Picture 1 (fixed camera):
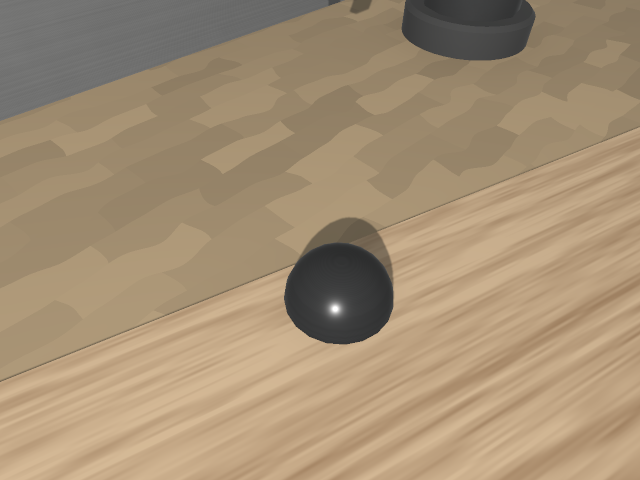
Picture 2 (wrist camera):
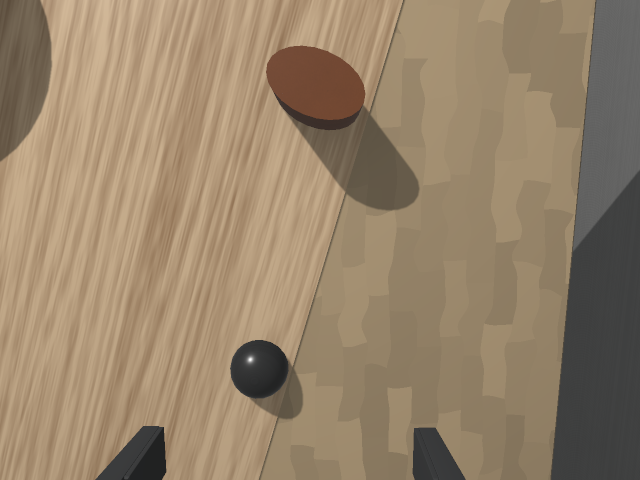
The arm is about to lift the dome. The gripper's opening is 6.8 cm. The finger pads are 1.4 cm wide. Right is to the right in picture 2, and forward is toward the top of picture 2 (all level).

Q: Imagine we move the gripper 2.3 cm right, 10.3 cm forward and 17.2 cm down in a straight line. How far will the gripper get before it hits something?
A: About 18.3 cm
